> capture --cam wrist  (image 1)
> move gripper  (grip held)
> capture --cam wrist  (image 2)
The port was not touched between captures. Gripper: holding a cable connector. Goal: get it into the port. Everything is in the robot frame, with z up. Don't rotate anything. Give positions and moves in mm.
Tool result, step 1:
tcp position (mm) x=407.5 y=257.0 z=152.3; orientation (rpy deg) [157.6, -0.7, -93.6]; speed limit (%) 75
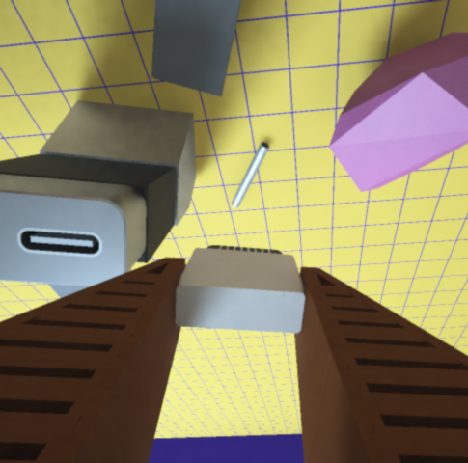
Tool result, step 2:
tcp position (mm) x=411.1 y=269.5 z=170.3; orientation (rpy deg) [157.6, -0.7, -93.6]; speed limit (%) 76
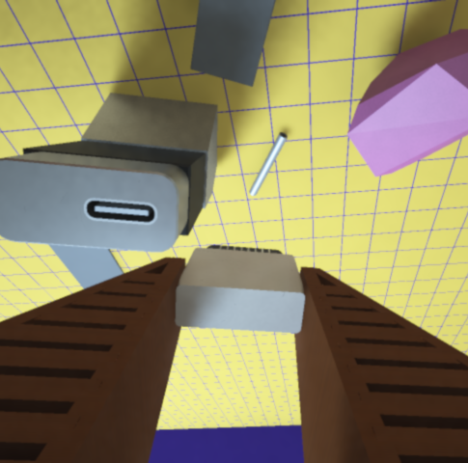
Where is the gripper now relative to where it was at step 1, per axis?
x=3.6 y=12.5 z=18.0

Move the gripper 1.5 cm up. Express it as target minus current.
x=0.0 y=0.0 z=15.0
